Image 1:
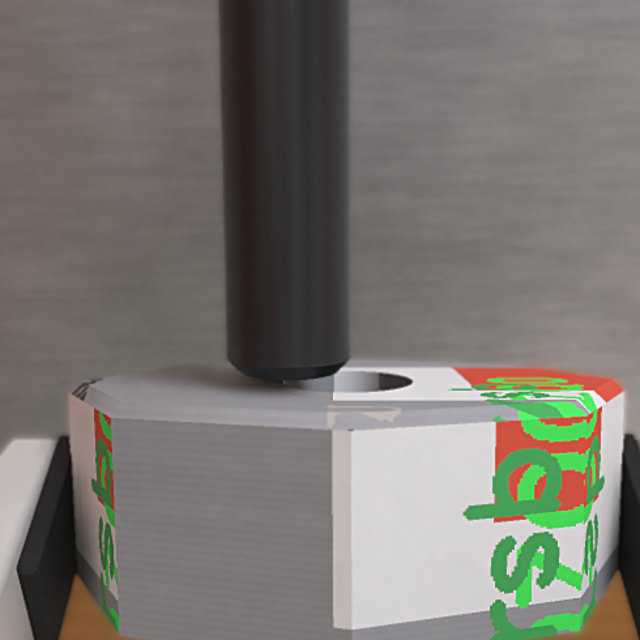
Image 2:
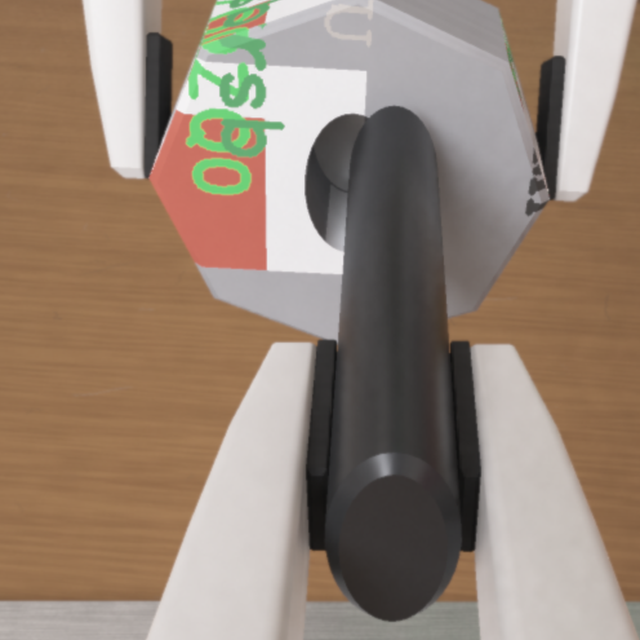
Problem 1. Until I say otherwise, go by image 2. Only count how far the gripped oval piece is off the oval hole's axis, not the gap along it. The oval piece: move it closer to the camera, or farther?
Farther

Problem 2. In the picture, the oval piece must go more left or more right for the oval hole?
More left

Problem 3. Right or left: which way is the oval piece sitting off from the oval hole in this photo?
right

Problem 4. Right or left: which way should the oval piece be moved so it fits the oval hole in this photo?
left

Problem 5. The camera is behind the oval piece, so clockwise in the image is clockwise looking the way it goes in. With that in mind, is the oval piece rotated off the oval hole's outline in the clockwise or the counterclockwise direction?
It's rotated off in the counterclockwise direction.

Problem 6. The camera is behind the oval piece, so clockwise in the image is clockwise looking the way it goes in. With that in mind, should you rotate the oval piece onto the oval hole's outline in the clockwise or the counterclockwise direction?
Rotate it in the clockwise direction.

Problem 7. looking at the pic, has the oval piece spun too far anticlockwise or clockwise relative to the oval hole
anticlockwise
